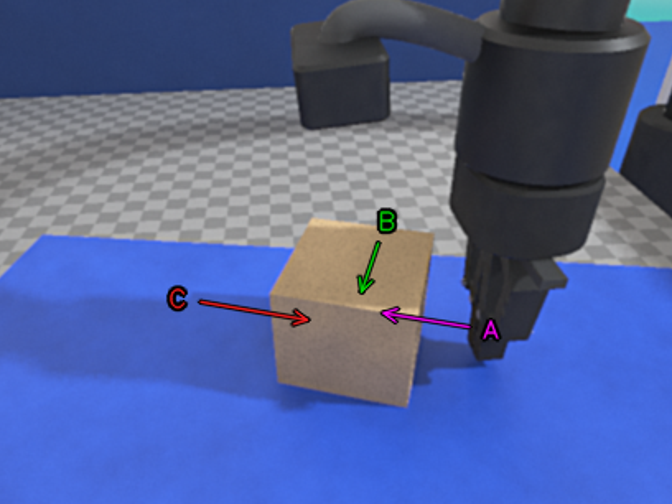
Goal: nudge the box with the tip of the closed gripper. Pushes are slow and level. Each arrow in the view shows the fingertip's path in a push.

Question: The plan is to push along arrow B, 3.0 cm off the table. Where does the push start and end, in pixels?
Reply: From (378, 242) to (361, 291)

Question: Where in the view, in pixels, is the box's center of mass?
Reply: (356, 307)

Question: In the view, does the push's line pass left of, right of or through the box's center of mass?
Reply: Through it

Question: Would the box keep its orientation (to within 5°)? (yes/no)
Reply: yes
